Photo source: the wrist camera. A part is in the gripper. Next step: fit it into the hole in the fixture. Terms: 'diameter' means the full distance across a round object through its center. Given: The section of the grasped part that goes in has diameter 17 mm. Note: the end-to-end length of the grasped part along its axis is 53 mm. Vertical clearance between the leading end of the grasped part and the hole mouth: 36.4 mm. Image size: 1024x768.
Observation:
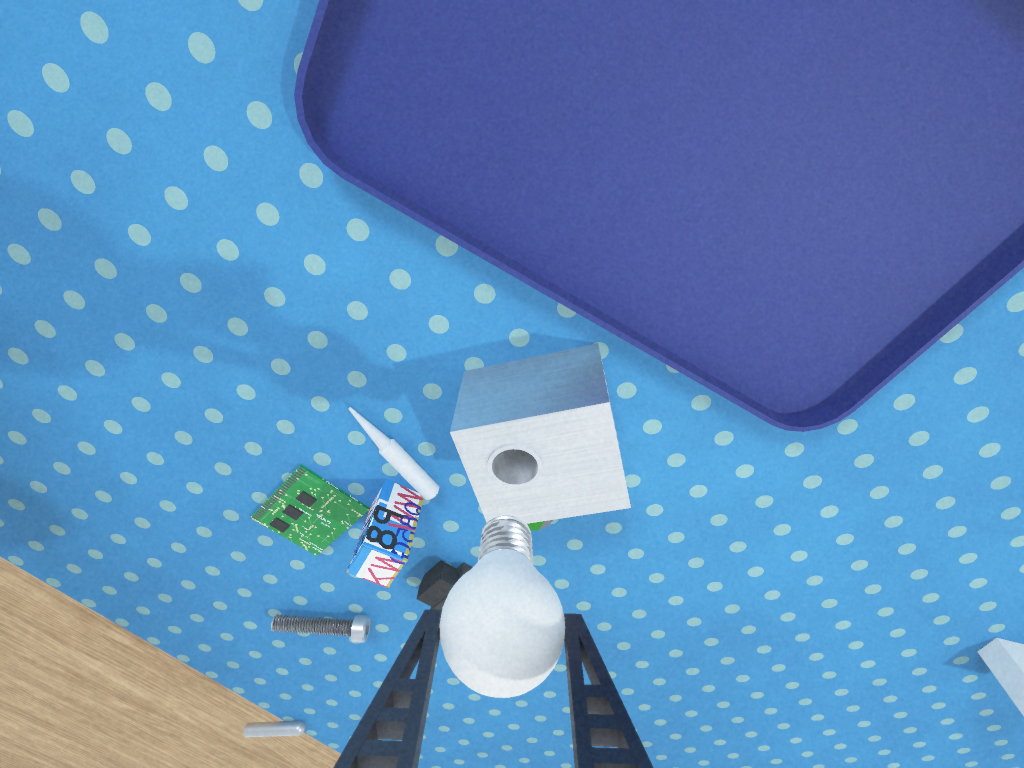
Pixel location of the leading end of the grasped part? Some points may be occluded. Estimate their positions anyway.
(506, 535)

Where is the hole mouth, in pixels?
(514, 467)

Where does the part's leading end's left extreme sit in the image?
(483, 533)

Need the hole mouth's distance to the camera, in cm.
21.0 cm

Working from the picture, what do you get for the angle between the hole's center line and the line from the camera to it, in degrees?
41°

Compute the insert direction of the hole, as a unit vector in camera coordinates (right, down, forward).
[0.05, -0.54, 0.84]

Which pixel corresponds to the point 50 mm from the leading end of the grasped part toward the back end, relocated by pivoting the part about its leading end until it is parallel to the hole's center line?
(495, 690)

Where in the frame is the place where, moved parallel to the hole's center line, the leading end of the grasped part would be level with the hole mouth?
(511, 462)

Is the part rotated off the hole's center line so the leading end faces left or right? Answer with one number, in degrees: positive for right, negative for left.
-1

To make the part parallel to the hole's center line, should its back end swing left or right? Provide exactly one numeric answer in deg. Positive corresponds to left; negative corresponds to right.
+1

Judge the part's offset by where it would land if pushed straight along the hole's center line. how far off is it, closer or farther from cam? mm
closer, 3 mm

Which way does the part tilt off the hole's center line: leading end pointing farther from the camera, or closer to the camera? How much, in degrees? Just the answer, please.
Farther, 10°

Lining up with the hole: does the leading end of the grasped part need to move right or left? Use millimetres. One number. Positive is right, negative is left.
+1

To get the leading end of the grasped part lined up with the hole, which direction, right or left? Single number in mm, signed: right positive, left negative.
+1
